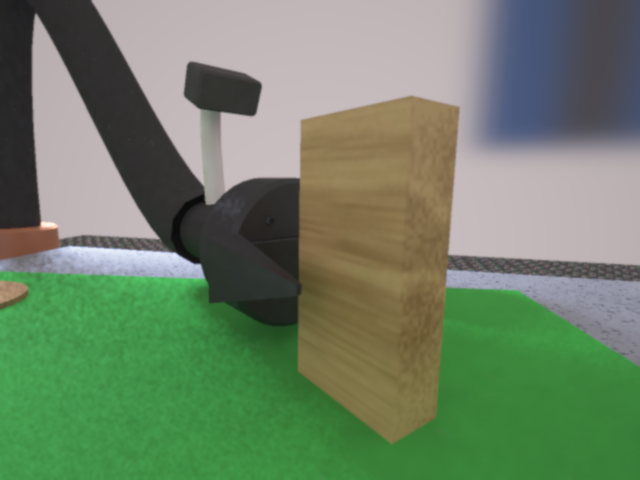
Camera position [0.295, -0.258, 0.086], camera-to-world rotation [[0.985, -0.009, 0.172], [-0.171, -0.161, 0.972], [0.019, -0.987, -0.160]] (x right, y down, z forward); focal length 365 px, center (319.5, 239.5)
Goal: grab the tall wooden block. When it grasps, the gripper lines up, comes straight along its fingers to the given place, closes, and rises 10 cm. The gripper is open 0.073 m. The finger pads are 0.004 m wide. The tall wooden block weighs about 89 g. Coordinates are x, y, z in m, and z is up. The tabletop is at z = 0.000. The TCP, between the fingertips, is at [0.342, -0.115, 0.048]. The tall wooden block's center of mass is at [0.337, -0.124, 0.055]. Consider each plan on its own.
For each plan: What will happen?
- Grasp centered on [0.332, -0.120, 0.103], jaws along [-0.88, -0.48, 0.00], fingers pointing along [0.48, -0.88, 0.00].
It's held firmly, and lifts cleanly.
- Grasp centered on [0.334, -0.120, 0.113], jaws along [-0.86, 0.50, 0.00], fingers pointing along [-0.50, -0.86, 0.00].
It slips out of the fingers as they lift.
